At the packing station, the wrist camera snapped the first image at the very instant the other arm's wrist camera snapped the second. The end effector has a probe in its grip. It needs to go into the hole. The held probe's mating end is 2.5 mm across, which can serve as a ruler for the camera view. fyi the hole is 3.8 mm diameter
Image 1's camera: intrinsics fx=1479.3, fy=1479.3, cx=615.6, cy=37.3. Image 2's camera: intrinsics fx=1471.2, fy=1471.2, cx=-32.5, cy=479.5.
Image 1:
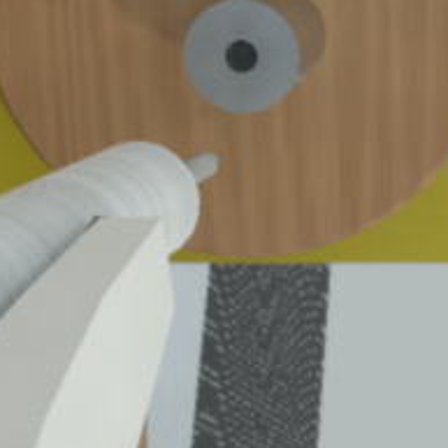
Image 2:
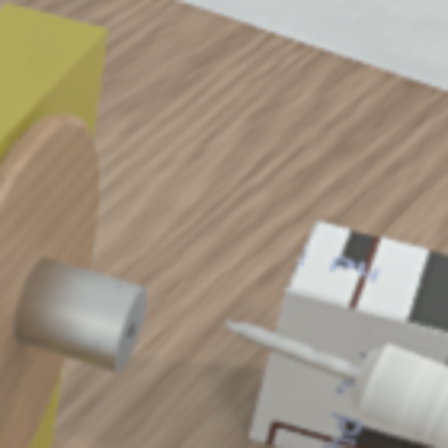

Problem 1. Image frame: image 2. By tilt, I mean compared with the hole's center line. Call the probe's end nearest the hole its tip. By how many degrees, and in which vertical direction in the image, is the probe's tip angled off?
4.0° up

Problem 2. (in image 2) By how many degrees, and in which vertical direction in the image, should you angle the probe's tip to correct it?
4.0° down

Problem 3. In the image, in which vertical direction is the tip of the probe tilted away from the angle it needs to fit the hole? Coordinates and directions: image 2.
Up

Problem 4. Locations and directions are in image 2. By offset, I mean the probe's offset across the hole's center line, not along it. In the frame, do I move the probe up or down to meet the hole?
down

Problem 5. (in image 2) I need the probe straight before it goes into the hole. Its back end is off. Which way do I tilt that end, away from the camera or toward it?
Away from the camera.

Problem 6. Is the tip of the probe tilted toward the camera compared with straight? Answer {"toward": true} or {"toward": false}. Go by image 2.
{"toward": false}

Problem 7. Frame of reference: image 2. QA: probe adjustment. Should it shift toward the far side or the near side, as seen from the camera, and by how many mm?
Near side, 7.6 mm

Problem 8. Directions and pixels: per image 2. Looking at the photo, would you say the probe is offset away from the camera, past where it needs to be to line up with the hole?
Yes

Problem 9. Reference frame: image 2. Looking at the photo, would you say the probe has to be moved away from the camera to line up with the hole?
No
